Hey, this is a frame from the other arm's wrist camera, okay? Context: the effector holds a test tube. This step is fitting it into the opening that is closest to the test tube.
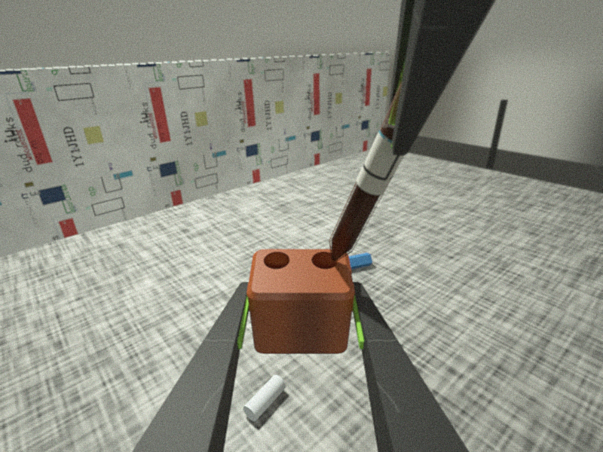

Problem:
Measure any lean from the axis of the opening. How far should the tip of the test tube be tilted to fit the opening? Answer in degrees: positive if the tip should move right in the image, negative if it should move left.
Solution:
+16°
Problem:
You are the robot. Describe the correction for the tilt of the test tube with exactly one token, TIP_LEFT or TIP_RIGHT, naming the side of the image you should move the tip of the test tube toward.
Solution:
TIP_RIGHT
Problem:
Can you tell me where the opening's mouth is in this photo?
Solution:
[324, 260]
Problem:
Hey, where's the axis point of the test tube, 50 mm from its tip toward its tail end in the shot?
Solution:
[382, 161]
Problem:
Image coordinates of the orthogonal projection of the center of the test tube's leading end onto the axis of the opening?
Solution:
[324, 258]
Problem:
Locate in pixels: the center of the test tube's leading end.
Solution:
[333, 259]
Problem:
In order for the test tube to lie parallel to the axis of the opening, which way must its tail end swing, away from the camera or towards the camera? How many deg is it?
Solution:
Away, 3°
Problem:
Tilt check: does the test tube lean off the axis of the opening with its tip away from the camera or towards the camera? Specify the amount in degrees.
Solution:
Away, 3°
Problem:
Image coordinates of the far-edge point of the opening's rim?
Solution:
[325, 251]
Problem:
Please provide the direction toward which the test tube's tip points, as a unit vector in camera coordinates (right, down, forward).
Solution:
[-0.27, 0.72, 0.64]
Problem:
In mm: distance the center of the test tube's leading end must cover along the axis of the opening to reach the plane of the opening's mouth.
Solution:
1.0 mm
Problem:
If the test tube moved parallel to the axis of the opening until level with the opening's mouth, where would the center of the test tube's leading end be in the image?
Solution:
[333, 261]
